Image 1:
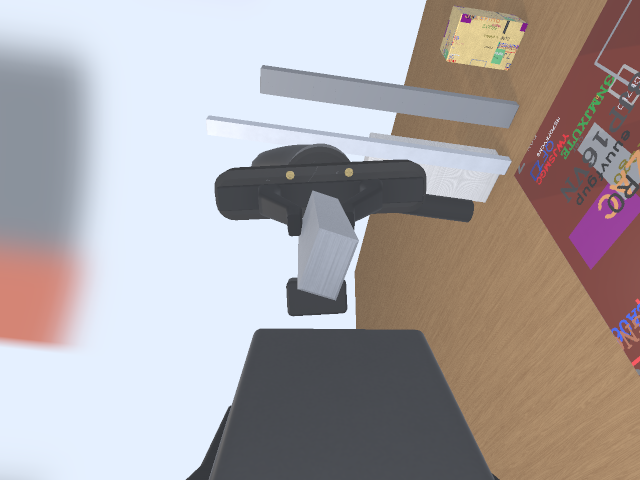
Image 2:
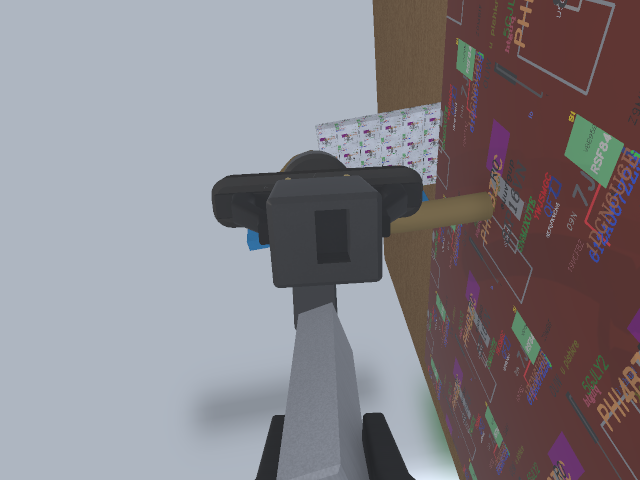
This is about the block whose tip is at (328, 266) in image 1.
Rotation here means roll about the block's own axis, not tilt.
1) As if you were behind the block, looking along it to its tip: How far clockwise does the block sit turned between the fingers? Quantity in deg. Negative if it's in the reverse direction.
-21.9

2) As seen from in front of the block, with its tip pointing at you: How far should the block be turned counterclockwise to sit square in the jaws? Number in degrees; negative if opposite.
21.9

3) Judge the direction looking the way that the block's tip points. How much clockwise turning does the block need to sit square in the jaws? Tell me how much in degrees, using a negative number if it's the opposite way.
21.9

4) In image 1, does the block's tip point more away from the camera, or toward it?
Toward

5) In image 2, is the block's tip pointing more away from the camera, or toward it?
Away
